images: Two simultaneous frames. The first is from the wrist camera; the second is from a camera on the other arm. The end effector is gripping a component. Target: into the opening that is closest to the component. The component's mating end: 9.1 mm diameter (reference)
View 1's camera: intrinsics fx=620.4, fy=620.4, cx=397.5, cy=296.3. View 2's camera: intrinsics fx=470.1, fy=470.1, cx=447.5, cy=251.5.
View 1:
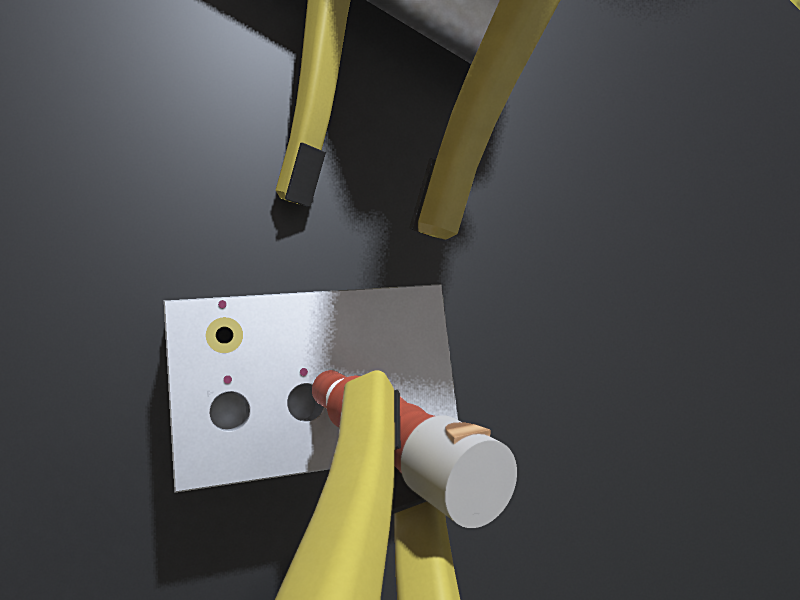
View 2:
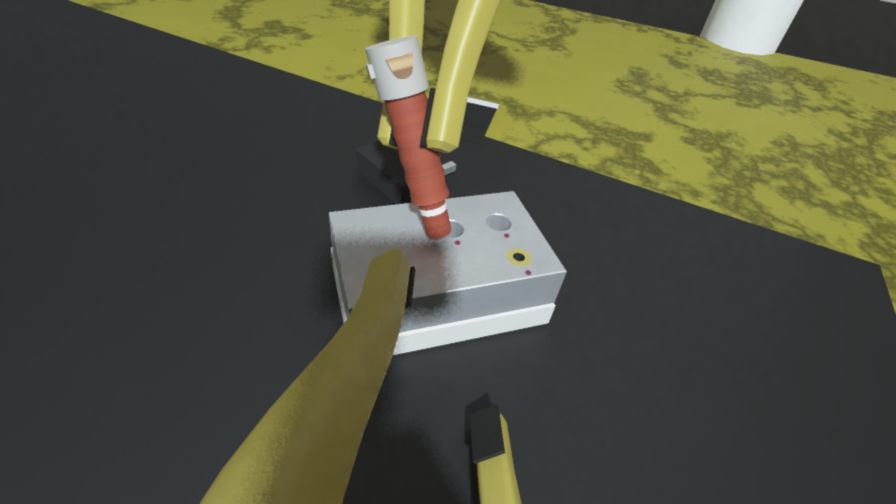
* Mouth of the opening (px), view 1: (306, 402)
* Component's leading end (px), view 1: (327, 387)
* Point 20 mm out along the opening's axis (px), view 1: (320, 401)
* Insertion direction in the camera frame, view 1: [-0.30, 0.17, 0.94]
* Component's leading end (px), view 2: (439, 232)
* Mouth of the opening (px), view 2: (450, 228)
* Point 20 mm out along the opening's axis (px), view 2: (457, 182)
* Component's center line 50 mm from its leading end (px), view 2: (402, 85)
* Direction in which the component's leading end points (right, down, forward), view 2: [0.21, 0.85, 0.49]
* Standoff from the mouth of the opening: 1.8 mm
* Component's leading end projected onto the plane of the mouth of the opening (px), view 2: (438, 236)
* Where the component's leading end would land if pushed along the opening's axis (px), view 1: (326, 387)
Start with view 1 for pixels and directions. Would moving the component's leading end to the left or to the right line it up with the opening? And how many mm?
Left, 5.0 mm
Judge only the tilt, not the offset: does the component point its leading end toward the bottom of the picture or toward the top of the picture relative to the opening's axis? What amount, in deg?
Up, 17 degrees
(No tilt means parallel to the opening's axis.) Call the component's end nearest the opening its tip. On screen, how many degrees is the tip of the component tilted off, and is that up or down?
17°, up
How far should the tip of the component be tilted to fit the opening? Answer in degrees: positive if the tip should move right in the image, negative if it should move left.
+15°
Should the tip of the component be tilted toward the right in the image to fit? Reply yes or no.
yes
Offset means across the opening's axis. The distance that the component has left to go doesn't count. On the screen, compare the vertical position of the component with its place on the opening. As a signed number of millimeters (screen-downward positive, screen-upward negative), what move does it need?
+3.8 mm
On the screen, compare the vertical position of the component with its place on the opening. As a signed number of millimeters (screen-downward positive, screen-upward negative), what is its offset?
-3.8 mm
